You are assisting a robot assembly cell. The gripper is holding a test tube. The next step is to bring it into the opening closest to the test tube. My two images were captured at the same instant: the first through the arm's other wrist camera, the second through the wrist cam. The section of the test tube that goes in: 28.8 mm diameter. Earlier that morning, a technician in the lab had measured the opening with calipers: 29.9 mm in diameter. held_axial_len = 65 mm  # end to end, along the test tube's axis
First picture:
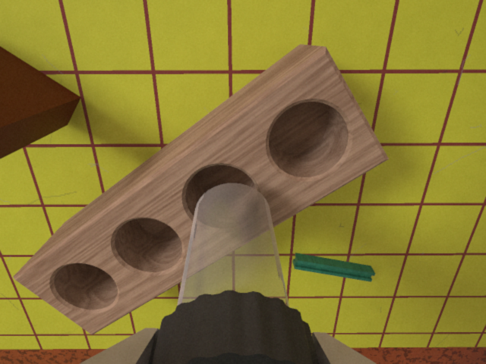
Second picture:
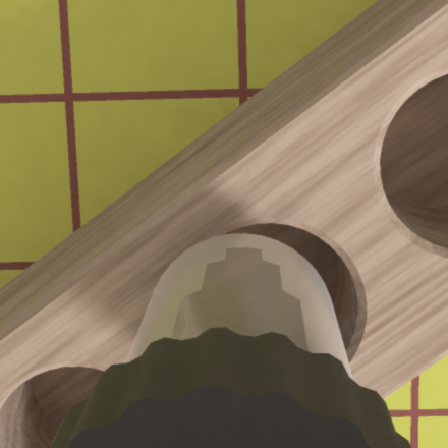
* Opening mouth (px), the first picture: [221, 199]
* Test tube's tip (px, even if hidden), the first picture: [232, 214]
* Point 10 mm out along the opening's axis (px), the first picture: [220, 212]
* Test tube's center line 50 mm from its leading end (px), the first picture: [233, 335]
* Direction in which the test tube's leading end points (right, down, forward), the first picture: [-0.03, -0.47, 0.88]
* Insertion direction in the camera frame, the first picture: [0.00, -0.42, 0.91]
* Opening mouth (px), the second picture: [268, 312]
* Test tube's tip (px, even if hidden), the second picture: [241, 322]
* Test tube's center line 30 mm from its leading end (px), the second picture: [236, 407]
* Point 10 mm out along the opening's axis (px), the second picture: [271, 337]
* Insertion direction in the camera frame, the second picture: [0.01, -0.18, 0.98]
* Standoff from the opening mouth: 8.2 mm
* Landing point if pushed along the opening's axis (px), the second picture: [240, 302]
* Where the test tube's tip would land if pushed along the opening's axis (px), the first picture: [233, 203]

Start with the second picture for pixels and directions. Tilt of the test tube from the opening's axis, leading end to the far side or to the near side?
Far side

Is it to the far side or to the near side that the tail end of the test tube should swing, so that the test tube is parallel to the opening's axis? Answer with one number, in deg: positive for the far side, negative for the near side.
+3

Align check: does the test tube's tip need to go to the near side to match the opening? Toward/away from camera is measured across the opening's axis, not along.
No

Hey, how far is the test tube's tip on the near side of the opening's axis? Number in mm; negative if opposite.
+1.9

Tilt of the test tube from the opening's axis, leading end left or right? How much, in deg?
Right, 1 degree

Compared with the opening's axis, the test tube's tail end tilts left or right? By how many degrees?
Left, 1 degree

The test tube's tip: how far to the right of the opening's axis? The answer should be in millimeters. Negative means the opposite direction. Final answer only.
-4.5

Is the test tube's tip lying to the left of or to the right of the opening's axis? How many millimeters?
Left, 4.5 mm
